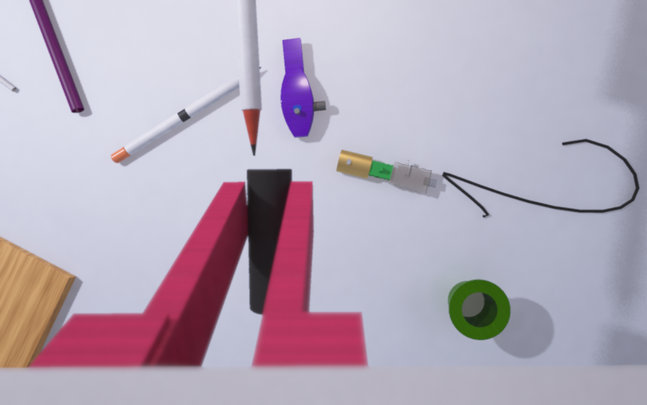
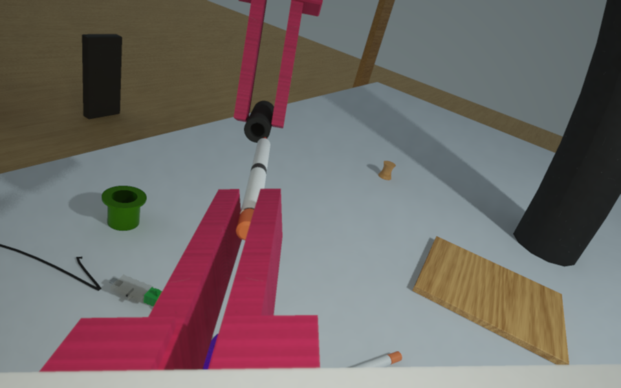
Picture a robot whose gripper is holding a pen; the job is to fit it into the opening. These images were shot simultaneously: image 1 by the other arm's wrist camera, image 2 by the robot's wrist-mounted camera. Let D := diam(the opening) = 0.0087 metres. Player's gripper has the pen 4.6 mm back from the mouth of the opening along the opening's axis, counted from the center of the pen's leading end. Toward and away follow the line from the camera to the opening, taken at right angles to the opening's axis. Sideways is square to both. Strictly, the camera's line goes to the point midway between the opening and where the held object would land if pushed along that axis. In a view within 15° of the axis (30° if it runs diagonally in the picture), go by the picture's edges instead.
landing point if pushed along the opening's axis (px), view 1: [254, 169]
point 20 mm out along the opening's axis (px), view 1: [268, 110]
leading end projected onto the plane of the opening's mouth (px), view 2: [265, 134]
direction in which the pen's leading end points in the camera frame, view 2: [-0.05, -0.39, 0.92]

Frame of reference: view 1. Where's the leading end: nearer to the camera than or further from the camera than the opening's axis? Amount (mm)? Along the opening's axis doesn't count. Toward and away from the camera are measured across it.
further, 3 mm
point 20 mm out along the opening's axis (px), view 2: [253, 140]
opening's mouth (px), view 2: [257, 130]
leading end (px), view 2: [265, 137]
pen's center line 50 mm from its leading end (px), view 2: [259, 164]

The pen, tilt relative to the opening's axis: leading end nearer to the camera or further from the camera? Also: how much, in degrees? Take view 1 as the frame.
further, 1 degree
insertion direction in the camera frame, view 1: [0.01, 1.00, 0.07]
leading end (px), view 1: [254, 155]
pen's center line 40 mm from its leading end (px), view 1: [247, 38]
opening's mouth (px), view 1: [269, 169]

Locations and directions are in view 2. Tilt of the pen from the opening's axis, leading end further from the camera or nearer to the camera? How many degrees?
further, 2 degrees

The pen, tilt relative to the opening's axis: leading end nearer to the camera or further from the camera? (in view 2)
further
